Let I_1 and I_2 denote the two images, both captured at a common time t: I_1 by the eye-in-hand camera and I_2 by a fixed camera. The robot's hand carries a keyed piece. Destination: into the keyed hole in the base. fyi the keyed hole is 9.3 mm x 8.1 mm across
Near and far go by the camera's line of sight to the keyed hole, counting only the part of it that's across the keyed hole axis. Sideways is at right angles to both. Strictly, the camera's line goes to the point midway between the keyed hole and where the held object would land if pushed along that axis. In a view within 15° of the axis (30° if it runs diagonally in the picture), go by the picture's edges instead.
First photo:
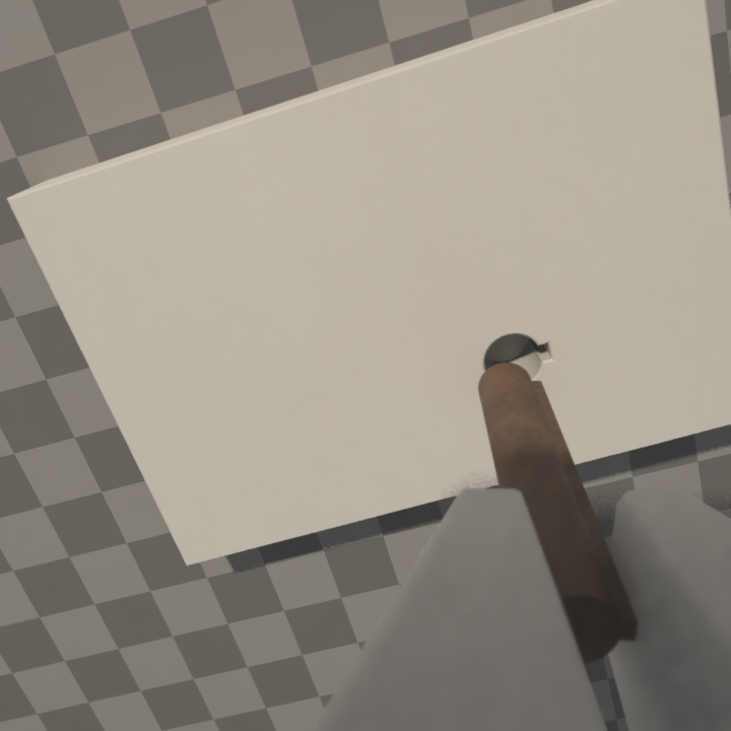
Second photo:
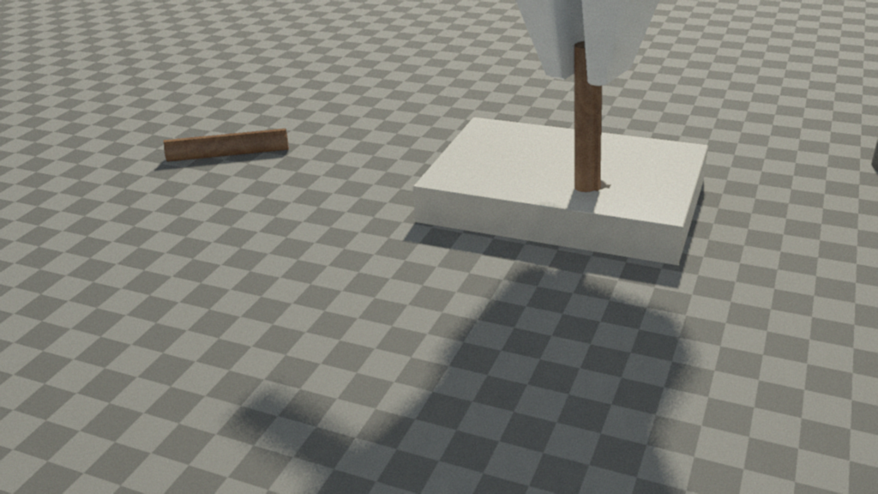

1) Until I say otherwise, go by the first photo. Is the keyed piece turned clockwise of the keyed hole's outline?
Yes.
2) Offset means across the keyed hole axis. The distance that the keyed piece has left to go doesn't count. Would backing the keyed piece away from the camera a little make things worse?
Yes
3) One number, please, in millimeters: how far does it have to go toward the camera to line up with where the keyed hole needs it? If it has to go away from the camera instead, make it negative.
+3.0 mm
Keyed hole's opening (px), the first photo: [513, 361]
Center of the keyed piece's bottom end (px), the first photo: [505, 386]
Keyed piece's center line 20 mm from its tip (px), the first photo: [526, 459]
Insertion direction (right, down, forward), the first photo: [0.00, -0.39, 0.92]
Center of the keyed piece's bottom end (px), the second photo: [585, 187]
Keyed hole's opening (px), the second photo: [594, 184]
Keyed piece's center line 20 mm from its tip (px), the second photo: [586, 130]
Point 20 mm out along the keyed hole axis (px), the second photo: [597, 128]
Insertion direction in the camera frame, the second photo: [0.04, 0.85, 0.52]
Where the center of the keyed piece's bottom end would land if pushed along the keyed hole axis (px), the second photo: [585, 187]
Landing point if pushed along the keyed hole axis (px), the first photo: [504, 386]
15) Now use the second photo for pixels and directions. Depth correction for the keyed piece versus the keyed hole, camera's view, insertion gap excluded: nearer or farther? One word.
farther
